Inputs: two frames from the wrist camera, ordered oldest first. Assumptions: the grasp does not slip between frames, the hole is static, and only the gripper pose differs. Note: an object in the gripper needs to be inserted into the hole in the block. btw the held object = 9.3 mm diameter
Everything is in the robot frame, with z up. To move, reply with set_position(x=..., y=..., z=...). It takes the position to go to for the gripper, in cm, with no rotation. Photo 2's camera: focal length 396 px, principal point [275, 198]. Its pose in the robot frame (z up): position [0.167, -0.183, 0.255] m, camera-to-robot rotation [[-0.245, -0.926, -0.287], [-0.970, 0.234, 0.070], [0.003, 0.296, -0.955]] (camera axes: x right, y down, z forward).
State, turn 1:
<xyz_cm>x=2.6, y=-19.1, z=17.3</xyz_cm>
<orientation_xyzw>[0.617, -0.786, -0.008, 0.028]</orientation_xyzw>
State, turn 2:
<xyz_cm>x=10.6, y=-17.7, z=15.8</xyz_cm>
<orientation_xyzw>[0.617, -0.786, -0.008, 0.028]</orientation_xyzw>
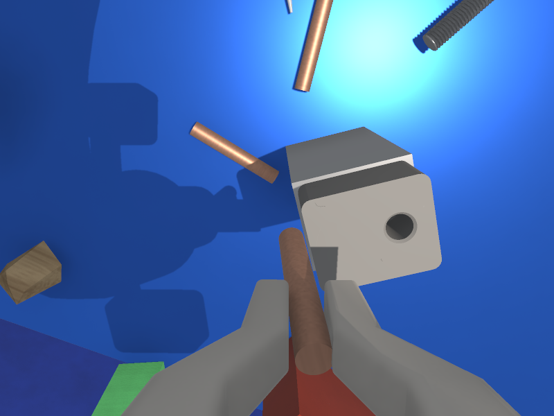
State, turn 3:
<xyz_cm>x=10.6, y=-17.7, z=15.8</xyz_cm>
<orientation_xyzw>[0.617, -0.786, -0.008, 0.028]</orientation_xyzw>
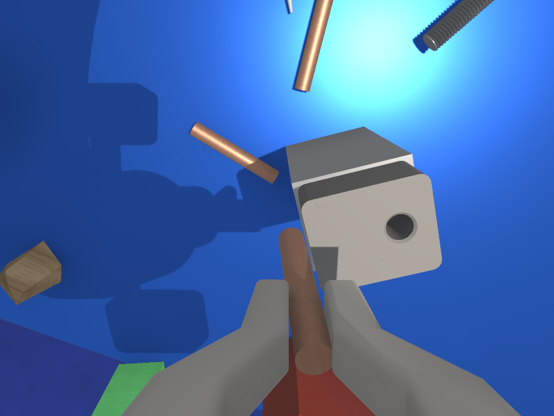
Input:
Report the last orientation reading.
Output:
[0.617, -0.786, -0.008, 0.028]
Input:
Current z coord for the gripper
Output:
15.8
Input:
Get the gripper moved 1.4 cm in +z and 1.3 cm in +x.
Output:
set_position(x=11.9, y=-17.7, z=17.2)
